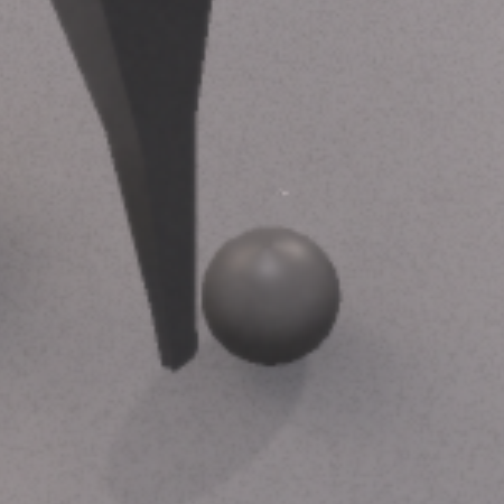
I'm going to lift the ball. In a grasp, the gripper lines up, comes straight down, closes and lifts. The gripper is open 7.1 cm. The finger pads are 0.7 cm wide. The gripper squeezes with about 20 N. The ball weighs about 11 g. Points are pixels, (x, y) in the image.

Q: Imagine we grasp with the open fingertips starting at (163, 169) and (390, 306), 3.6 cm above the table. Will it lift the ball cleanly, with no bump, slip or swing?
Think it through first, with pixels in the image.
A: Way in: clear.
Between the pads: nothing. They close 0.3 cm short of it.
Answer: No
